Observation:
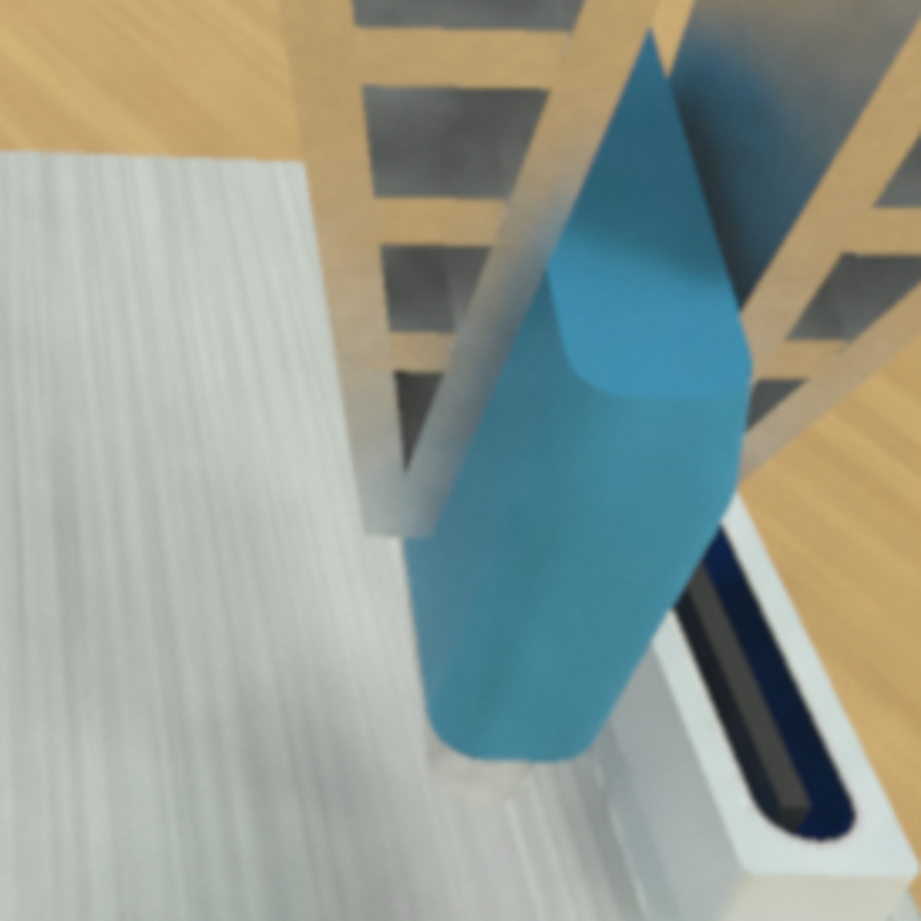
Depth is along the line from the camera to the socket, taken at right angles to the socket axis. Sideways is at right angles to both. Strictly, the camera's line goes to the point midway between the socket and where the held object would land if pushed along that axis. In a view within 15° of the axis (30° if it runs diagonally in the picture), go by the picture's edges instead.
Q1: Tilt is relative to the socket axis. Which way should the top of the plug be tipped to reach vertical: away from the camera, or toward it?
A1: away

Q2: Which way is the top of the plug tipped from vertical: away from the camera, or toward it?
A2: toward

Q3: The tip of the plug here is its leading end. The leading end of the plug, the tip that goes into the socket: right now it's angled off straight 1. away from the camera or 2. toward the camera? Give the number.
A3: 1

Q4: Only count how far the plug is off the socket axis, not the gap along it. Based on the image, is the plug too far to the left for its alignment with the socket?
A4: Yes

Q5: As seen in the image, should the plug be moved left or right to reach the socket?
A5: Right

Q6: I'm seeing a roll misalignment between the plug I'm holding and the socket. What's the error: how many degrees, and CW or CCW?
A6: 3° CW

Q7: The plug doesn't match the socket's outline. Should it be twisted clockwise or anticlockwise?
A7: anticlockwise

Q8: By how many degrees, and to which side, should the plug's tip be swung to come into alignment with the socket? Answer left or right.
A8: 2 degrees, right

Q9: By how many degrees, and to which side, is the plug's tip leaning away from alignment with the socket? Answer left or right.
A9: 2 degrees, left
